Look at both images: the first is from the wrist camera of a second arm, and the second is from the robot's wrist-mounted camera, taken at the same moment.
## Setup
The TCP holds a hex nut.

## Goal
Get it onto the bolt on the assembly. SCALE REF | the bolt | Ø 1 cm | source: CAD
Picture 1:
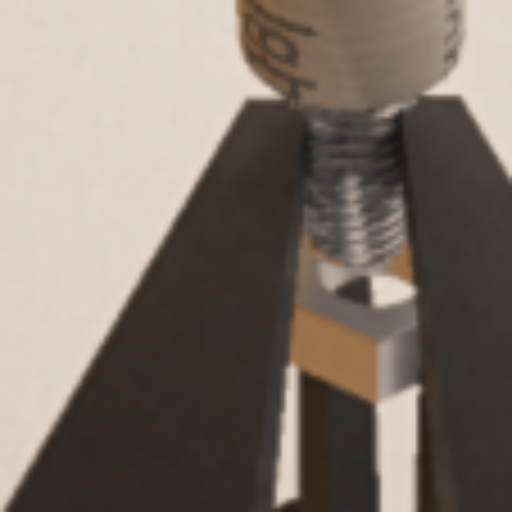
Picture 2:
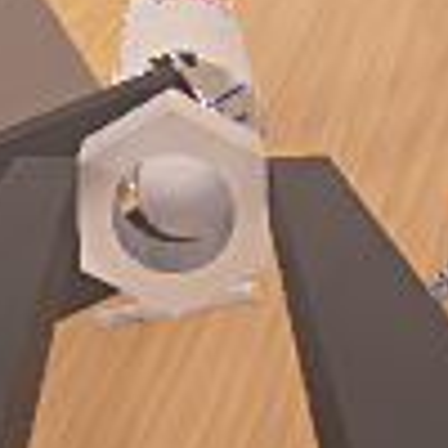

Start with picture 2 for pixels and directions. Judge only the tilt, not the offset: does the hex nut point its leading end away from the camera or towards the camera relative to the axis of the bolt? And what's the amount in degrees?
Towards, 0.1°
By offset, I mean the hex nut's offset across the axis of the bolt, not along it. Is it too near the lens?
Yes
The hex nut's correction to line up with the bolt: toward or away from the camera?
Away
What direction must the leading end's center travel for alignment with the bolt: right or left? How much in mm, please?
Right, 1.1 mm
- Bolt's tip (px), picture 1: [355, 228]
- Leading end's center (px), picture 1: [374, 258]
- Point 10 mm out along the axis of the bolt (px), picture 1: [356, 301]
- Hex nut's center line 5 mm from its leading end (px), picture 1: [374, 295]
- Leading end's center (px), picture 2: [174, 186]
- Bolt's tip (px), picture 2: [186, 188]
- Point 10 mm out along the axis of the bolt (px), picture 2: [187, 221]
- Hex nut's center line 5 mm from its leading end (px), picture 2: [173, 202]
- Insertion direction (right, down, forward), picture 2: [0.03, -0.17, 0.98]
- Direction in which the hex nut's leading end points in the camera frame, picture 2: [0.04, -0.17, 0.98]
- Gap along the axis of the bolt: 3.6 mm
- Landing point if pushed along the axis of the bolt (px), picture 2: [174, 175]
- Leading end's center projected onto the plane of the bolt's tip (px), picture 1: [374, 231]
